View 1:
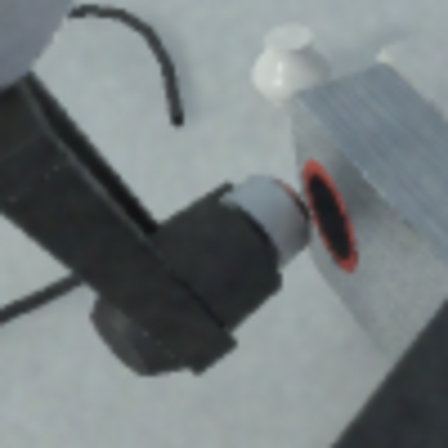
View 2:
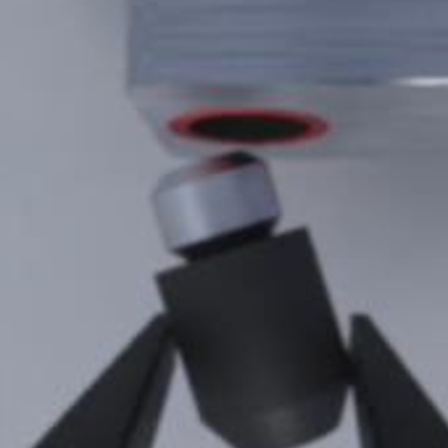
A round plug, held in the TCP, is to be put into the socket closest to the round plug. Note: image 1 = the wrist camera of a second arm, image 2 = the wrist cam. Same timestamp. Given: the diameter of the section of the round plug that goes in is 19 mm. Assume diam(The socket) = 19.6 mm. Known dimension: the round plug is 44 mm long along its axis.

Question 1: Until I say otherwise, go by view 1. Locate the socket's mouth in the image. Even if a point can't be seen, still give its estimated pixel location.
(329, 216)

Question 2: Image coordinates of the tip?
(288, 202)

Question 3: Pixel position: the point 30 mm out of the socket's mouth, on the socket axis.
(191, 271)

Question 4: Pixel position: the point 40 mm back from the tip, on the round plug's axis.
(137, 329)

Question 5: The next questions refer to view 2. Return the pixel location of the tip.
(202, 163)

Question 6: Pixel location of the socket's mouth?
(248, 128)

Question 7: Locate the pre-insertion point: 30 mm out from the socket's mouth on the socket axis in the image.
(247, 321)

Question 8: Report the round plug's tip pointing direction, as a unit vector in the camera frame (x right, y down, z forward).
[-0.31, -0.95, 0.01]

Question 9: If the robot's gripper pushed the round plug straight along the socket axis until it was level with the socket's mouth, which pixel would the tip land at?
(203, 125)

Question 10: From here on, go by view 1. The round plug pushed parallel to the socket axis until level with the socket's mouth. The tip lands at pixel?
(314, 192)

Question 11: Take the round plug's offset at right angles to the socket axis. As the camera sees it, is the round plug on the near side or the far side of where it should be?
the far side

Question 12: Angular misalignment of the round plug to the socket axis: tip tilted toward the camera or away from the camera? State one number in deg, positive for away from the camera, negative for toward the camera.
8

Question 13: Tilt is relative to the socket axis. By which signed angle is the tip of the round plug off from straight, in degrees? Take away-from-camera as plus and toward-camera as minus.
+8°

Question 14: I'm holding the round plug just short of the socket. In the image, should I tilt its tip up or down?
Down

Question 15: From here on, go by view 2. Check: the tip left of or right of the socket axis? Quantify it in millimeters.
Left, 7.1 mm

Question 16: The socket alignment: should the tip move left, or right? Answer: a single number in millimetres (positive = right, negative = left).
7.1

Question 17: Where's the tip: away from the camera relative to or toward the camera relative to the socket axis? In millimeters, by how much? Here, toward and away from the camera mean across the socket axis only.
Toward, 1.1 mm
